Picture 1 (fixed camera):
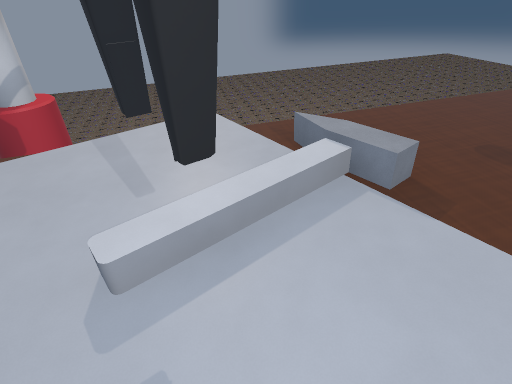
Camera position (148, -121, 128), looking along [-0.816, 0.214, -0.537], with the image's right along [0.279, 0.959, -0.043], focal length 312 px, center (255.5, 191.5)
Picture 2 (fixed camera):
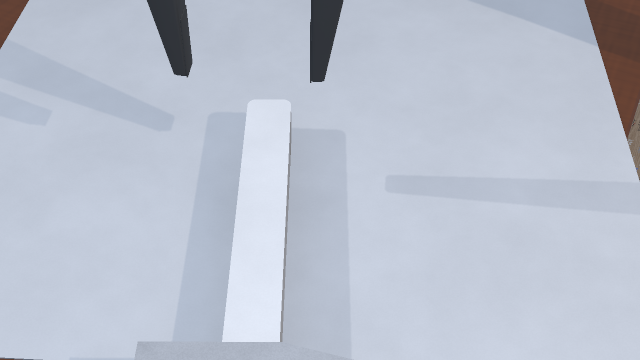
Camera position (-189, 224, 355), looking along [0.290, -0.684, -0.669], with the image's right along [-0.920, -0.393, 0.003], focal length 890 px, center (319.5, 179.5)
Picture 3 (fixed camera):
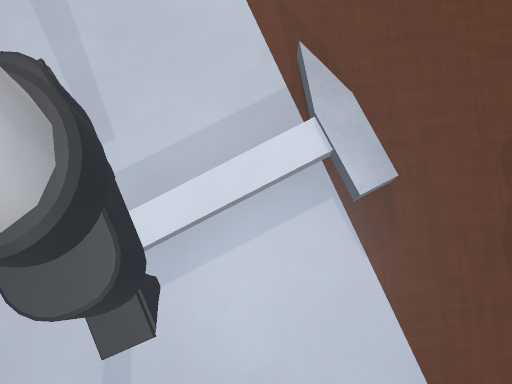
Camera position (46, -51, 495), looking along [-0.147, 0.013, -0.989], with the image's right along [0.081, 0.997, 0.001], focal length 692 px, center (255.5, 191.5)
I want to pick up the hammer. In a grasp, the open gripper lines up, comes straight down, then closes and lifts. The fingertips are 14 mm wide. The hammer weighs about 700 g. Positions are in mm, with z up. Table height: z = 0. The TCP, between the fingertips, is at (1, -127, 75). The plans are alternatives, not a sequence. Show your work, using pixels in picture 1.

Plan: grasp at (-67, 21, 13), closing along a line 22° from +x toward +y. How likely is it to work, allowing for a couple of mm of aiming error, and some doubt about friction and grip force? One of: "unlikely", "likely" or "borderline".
Open fingertips: (321, 136) and (385, 160)
Their height above the table: 13 mm
Way in: a finger hits the hammer at (317, 121).
Answer: unlikely

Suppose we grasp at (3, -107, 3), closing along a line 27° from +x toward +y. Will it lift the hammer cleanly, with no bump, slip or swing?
Open fingertips: (190, 217) and (258, 269)
Their height above the table: 3 mm
Way in: clear.
The fingers overlap it by 20 mm from their tips.
Width at the pads: 26 mm
Once gripped, the pads press on it head-on.
Weight: about 700 g
Center of mass: (343, 151), 133 mm horizontally from the middle of where it's gripped
That's more twist than the pads can resist.
Answer: No.

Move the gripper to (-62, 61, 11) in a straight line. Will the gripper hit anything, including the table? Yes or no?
Path of the gripper's tip: (161, 132) to (394, 145)
Height above the table: 75 mm to 11 mm
After 148 mm, a finger hits the hammer at (324, 129).
Answer: Yes
